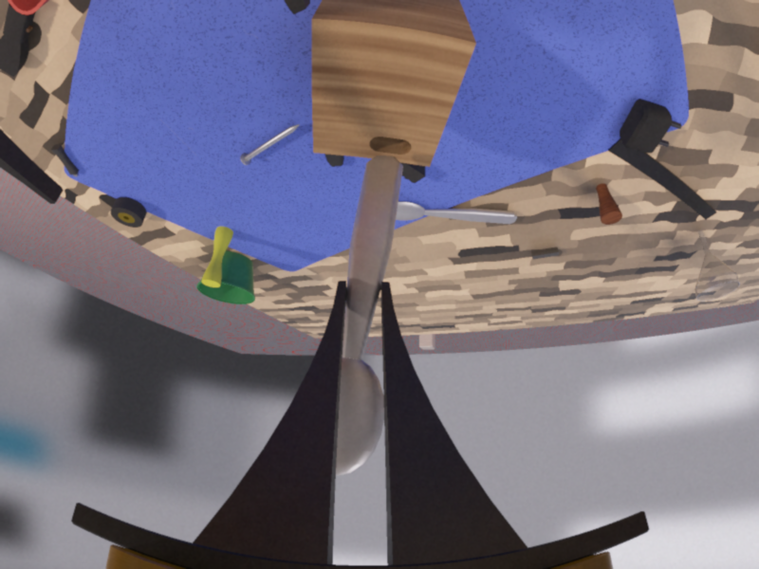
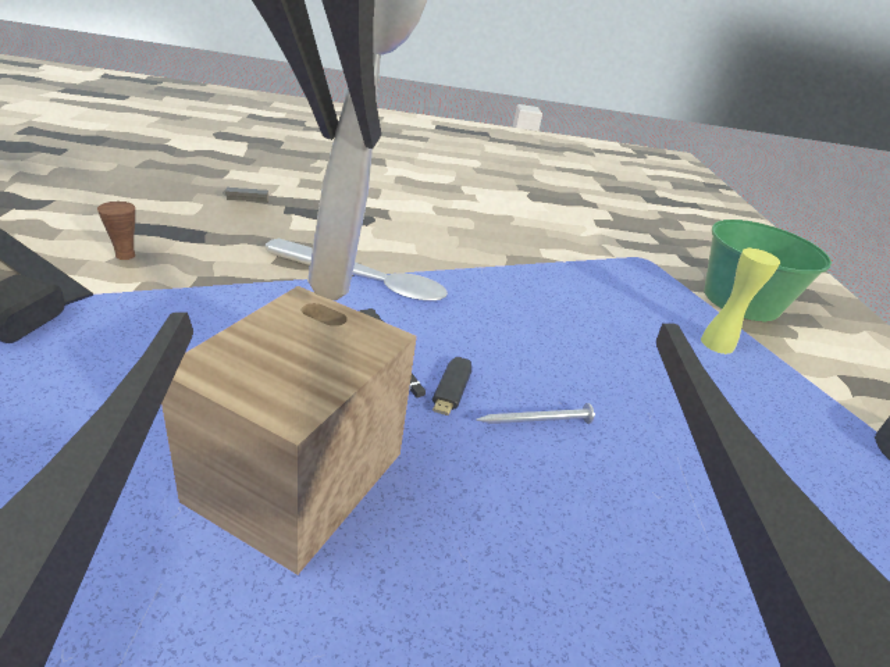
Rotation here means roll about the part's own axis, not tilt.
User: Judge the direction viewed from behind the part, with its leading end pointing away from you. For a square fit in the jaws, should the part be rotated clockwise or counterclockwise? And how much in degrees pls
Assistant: Clockwise, 8.9°
